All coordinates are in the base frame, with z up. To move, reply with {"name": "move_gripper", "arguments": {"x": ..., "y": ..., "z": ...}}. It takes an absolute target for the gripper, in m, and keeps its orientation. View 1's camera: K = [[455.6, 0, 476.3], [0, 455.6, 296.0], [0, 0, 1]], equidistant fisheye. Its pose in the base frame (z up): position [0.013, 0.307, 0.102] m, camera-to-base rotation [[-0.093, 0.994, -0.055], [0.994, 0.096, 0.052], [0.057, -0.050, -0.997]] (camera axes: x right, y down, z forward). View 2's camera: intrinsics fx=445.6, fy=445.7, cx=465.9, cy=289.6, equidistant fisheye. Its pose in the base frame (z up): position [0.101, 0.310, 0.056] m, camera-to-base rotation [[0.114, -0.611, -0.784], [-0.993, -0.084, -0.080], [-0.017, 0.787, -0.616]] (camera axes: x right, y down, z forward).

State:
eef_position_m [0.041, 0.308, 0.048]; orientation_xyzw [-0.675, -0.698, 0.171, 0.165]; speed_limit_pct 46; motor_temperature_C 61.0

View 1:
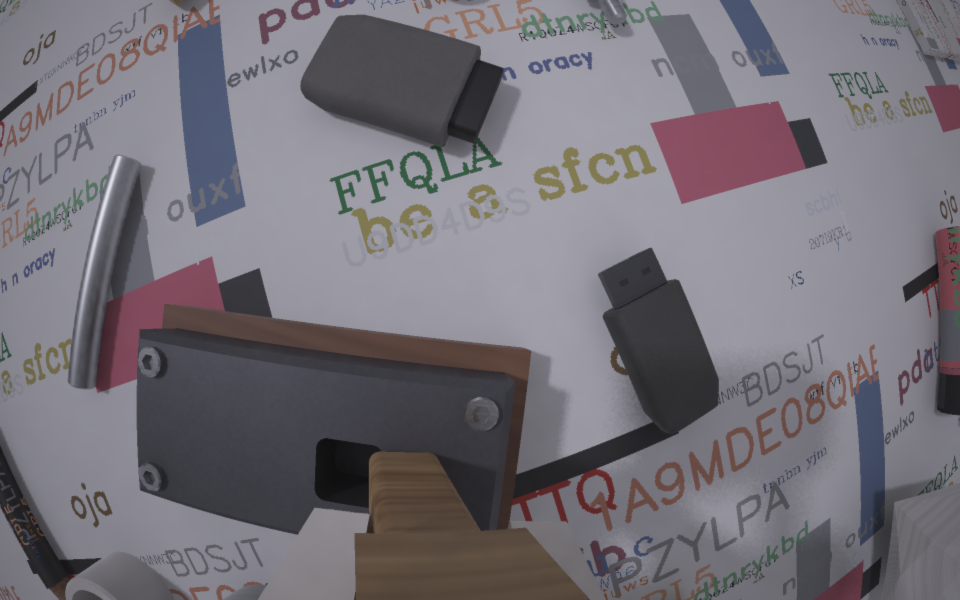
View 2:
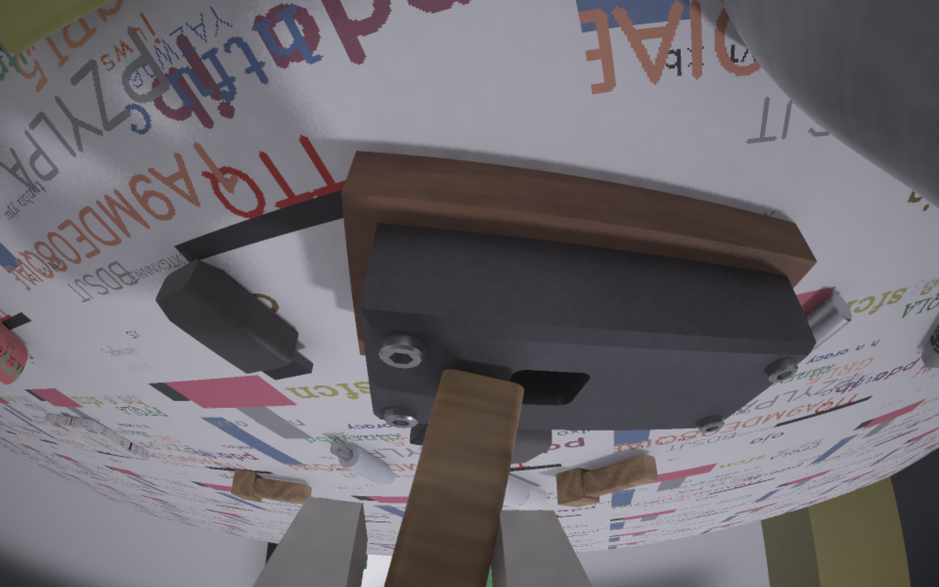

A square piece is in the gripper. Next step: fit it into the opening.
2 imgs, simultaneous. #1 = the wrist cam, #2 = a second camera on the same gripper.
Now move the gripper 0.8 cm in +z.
{"name": "move_gripper", "arguments": {"x": 0.041, "y": 0.308, "z": 0.056}}
